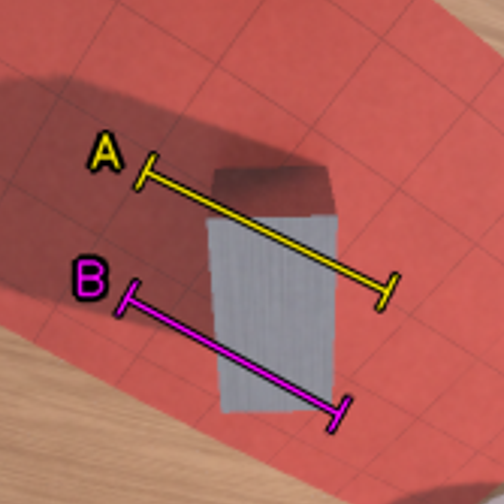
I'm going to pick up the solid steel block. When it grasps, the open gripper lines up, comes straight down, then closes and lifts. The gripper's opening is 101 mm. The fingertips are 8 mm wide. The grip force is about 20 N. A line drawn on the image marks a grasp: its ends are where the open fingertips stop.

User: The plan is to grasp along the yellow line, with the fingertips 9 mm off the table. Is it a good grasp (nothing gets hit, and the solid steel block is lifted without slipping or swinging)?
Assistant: No
